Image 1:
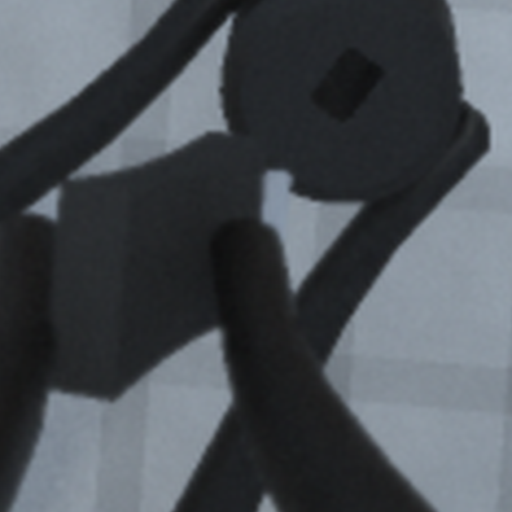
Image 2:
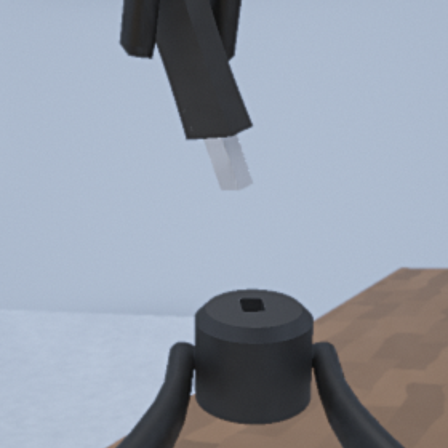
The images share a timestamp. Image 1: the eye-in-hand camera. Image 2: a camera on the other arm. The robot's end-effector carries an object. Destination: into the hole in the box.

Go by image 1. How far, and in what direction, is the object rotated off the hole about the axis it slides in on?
33 degrees counterclockwise
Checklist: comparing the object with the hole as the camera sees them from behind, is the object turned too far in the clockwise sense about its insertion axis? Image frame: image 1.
No
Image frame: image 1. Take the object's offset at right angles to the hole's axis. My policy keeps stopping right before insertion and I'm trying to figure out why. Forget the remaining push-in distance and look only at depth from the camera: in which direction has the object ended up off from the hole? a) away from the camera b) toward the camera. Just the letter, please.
a
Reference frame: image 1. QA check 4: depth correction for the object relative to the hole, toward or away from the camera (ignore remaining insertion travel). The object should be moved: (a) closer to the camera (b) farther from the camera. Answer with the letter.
a
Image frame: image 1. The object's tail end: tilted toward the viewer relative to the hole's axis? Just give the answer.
Yes
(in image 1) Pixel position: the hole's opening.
[346, 86]
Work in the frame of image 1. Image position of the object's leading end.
[268, 204]
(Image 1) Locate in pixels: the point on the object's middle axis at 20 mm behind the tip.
[203, 235]
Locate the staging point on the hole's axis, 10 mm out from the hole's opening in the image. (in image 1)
[345, 115]
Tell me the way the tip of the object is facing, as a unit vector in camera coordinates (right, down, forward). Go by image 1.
[0.40, -0.01, 0.92]
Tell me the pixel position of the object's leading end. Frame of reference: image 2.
[237, 186]
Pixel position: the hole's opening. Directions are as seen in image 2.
[252, 304]
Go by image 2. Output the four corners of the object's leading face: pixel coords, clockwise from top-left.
[220, 190], [234, 182], [254, 183], [239, 191]
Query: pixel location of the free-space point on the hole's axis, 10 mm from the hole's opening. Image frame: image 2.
[252, 262]
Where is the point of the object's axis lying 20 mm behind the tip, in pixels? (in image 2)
[205, 93]
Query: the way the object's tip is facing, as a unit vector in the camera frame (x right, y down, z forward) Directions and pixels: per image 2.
[0.32, 0.91, 0.26]
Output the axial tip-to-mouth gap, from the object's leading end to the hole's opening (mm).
28.7 mm
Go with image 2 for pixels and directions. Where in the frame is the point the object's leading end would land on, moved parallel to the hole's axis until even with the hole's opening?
[236, 317]
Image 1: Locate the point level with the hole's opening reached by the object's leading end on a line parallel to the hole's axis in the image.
[280, 110]
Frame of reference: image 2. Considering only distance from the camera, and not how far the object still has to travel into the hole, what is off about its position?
It is too close to the camera
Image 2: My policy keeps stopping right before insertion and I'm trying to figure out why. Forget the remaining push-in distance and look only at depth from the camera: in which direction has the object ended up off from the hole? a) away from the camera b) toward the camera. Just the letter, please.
b
